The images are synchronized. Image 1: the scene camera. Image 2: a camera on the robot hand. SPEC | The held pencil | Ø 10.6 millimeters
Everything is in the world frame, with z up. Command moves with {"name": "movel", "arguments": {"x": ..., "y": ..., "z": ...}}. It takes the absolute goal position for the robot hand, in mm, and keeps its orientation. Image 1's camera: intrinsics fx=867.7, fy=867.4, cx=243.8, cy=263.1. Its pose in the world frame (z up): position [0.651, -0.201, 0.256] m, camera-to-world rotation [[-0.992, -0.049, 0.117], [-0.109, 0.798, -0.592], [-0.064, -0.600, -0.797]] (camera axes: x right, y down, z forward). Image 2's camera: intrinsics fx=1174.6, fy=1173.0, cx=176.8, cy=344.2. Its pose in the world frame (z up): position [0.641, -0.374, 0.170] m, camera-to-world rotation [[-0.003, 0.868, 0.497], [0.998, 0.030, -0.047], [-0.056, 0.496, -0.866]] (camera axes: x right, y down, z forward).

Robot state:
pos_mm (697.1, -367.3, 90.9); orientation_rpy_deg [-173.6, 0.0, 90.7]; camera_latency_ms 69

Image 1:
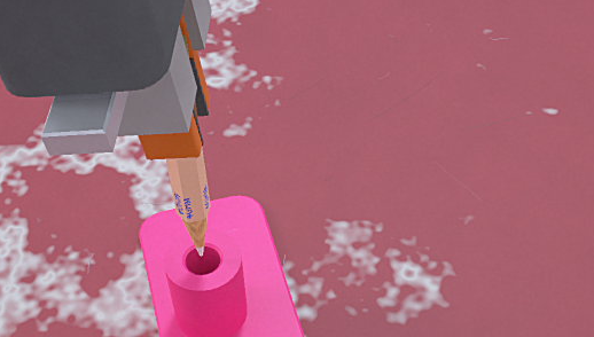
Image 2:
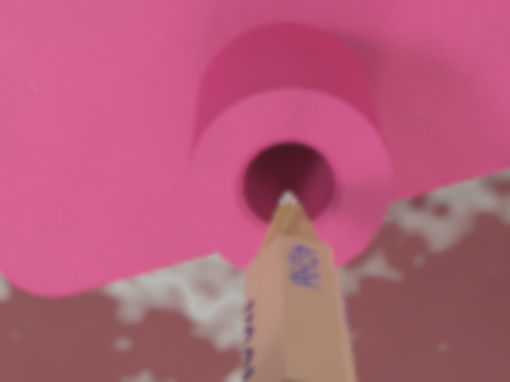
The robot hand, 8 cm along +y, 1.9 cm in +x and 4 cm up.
{"name": "movel", "arguments": {"x": 716.1, "y": -287.3, "z": 130.9}}

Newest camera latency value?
69 ms

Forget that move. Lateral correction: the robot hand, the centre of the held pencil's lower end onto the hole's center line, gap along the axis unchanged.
{"name": "movel", "arguments": {"x": 696.9, "y": -367.2, "z": 90.9}}
